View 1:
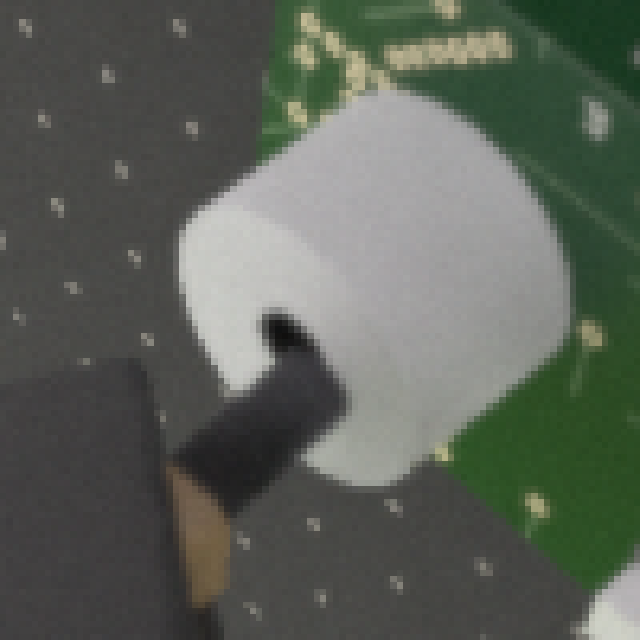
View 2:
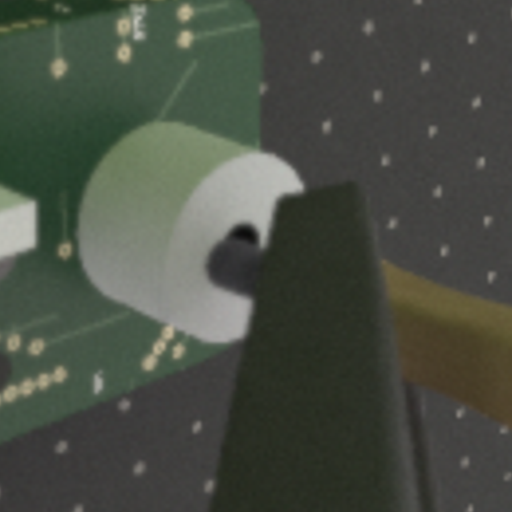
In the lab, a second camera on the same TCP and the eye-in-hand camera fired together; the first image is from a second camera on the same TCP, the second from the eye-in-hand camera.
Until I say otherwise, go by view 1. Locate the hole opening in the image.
(293, 349)

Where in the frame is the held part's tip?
(319, 382)

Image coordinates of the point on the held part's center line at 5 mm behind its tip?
(249, 444)

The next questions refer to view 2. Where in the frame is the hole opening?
(240, 249)

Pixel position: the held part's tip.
(224, 262)

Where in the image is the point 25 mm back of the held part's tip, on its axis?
(450, 342)

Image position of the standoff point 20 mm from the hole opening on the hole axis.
(420, 323)

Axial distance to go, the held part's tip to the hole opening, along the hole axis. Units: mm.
0.7 mm

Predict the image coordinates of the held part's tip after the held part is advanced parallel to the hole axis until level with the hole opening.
(219, 260)

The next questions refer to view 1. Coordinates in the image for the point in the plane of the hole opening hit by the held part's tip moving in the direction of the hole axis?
(328, 375)

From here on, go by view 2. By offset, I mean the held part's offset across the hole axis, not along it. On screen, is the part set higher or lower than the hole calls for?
lower

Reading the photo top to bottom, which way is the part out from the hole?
Toward the bottom

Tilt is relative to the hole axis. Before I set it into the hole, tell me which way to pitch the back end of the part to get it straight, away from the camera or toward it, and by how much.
Away from the camera by 3.9°

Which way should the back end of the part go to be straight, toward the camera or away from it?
Away from the camera, by 3.9°.

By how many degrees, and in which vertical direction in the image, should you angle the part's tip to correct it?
2.4° up

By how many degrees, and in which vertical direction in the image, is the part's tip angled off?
2.4° down

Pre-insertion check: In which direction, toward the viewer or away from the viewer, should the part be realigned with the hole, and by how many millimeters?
Away from the viewer, 1.8 mm

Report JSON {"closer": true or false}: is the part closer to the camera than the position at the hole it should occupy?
{"closer": true}
